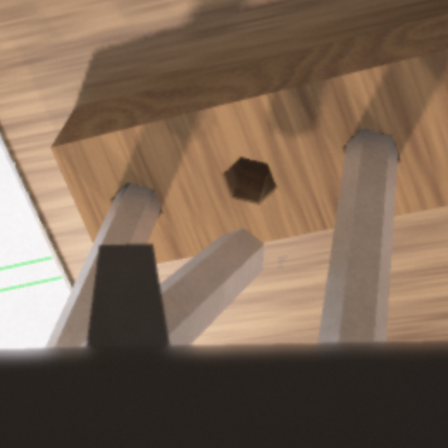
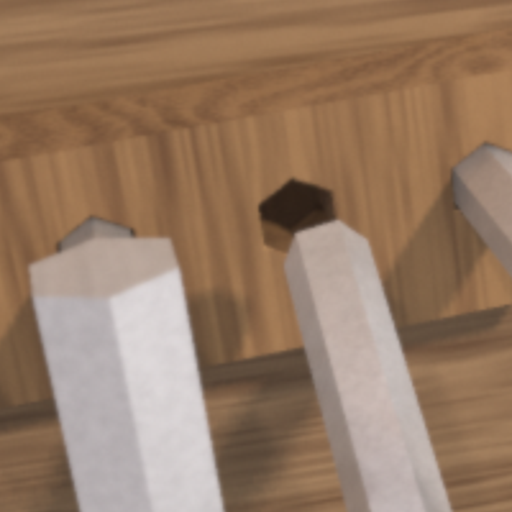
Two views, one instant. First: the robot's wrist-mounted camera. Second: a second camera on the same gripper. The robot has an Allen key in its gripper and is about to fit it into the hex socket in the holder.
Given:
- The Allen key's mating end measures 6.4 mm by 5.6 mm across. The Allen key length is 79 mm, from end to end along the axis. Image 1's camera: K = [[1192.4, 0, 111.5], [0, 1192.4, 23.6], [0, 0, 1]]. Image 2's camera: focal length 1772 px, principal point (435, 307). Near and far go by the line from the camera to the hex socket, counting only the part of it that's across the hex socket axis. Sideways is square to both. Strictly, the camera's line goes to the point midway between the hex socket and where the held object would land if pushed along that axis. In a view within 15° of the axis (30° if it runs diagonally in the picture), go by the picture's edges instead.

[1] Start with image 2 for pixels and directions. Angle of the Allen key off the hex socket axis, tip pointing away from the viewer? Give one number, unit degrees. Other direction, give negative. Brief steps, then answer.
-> If it were straight, the Allen key would be seen about 24° from end-on
It's seen about 44° from end-on
Its rear end leans 44 - 24 = 20° away from the viewer, so its tip points toward the viewer
Final answer: -20

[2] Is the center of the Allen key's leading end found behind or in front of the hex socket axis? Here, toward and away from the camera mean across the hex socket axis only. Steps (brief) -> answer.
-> Image 2: tip at (324, 249), hex socket at (298, 220)
Image 1: tip at (241, 253), hex socket at (249, 180)
Let g be the gap along the axis, d the offset away from image 2's camera, and s the offset to the right in image 2
s ≈ 0.8 mm
In image 2 it looks 2.8 mm out along the axis: 0.38 g + 0.92 d - 0.01 s = 2.8
In image 1 it looks 8.6 mm out along the axis: 0.52 g - 0.54 d + 0.66 s = 8.6
Solving: g = 13.1 mm, d = -2.4 mm
Final answer: In front

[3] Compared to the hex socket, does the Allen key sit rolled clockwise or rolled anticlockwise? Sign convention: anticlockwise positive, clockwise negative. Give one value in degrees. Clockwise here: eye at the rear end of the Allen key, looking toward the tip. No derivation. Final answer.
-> -21

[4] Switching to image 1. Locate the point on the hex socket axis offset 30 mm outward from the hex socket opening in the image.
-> (210, 322)

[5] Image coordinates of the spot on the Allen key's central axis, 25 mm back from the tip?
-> (184, 304)

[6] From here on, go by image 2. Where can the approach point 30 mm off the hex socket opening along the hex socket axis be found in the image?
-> (377, 375)

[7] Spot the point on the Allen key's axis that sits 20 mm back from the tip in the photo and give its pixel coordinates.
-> (382, 453)

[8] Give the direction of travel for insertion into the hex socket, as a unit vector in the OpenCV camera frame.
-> [-0.24, -0.39, 0.89]

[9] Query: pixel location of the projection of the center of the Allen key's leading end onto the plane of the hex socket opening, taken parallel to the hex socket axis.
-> (294, 191)

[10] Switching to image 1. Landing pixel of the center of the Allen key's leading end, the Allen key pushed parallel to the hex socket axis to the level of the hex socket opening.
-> (256, 197)

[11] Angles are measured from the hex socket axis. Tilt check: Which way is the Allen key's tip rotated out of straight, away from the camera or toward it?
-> The tip is rotated 19° away from the camera.

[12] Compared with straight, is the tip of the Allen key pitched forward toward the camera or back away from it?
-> The tip is pitched back away from the camera.
